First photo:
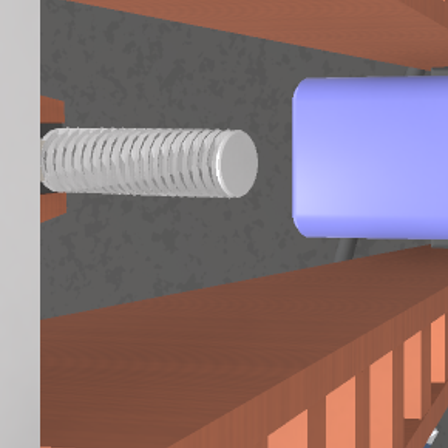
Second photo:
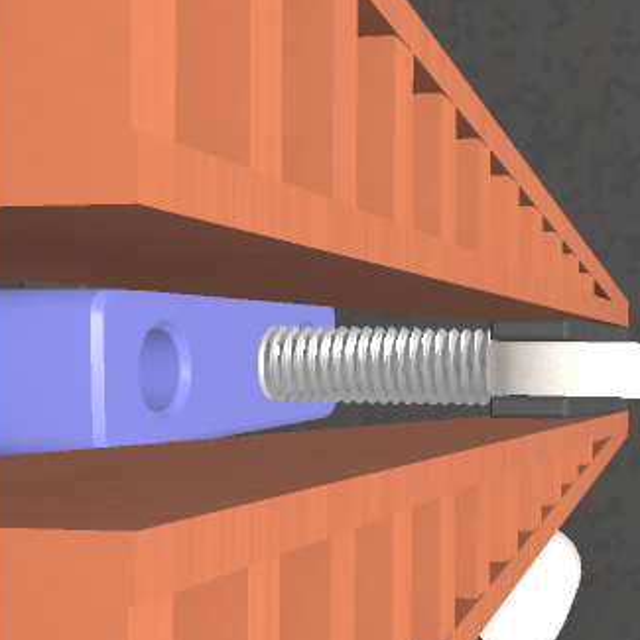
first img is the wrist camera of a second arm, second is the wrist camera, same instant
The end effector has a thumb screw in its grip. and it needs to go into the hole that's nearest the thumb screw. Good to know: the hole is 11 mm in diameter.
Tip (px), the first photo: (239, 163)
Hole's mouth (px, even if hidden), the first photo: (342, 157)
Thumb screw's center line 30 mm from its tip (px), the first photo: (63, 160)
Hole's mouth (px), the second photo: (165, 370)
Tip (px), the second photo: (271, 363)
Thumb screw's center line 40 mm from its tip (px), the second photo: (581, 368)
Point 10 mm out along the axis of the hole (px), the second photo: (239, 370)
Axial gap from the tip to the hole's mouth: 15.1 mm
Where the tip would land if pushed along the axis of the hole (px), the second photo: (159, 363)
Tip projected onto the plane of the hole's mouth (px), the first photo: (337, 164)

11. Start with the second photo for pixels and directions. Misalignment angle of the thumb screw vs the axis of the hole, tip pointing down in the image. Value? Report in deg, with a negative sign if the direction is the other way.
-1.0

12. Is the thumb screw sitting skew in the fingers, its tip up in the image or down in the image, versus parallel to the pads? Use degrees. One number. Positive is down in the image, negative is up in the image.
-0.8

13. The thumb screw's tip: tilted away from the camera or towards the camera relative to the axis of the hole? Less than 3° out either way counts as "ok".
ok

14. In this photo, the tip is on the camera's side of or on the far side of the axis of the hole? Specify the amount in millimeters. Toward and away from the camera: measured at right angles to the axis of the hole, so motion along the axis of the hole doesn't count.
Camera's side, 1.6 mm

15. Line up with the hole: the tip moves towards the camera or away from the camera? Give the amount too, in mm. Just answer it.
Away, 1.6 mm

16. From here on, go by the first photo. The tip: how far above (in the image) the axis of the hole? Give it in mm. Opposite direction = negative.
-0.9

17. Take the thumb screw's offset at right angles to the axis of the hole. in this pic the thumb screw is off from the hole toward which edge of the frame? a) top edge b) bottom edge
b
